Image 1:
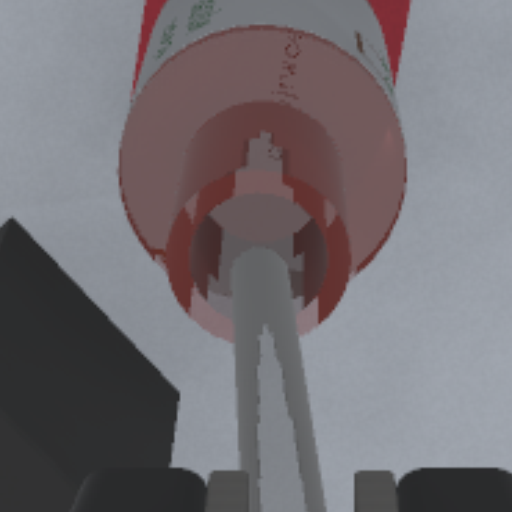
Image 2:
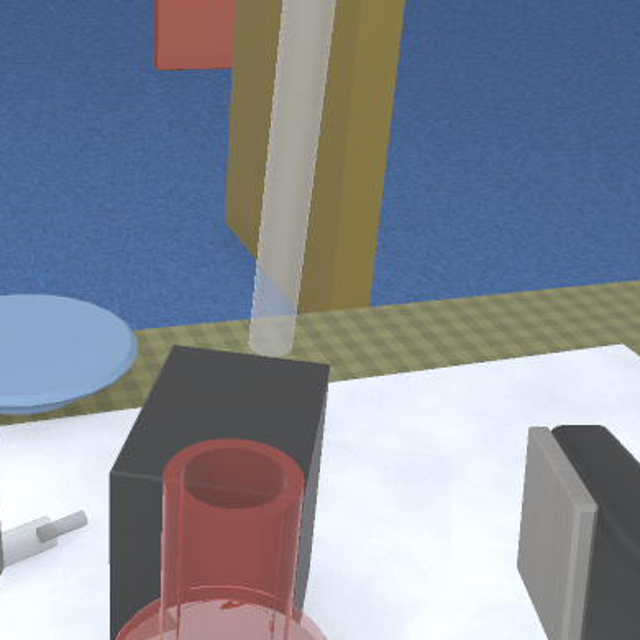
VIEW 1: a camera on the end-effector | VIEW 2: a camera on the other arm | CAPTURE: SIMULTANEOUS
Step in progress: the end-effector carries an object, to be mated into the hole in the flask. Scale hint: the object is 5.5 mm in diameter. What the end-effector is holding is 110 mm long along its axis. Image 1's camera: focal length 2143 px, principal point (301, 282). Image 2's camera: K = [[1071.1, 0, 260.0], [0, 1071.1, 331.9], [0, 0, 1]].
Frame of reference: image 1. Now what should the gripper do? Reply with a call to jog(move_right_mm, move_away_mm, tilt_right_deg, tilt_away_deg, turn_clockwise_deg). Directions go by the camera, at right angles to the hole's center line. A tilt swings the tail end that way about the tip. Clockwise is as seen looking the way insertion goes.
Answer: jog(-0.2, 6.2, -2, 5, 0)

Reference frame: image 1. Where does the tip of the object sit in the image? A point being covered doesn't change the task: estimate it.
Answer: (259, 275)

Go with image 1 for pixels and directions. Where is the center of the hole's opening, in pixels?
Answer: (258, 259)

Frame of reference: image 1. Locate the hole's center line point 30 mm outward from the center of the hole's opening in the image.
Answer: (254, 357)

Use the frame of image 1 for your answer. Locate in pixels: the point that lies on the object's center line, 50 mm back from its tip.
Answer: (275, 430)

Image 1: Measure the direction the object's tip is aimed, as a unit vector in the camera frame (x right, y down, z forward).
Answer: [-0.04, -0.23, 0.97]

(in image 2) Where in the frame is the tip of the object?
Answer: (270, 344)

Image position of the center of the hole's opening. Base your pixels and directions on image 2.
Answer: (233, 477)

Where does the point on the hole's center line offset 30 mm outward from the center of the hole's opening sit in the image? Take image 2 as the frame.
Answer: (245, 283)

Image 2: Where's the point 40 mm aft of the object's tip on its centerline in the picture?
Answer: (305, 33)

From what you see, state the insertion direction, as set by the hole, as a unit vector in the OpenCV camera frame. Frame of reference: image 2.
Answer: [-0.06, 0.89, 0.46]

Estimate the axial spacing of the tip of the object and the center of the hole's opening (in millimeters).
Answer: 24.0 mm

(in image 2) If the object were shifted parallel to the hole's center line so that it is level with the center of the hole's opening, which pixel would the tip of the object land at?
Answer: (259, 499)

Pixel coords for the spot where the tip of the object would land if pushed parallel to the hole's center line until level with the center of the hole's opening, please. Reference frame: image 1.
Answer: (262, 204)

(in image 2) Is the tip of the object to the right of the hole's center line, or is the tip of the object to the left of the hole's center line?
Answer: Right

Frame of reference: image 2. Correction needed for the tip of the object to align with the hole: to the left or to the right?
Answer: Left

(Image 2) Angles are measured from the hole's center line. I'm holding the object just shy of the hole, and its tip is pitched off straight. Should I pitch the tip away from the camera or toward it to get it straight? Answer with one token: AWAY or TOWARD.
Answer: TOWARD

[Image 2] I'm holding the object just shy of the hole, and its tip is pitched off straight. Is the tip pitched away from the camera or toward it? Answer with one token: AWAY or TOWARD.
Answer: AWAY
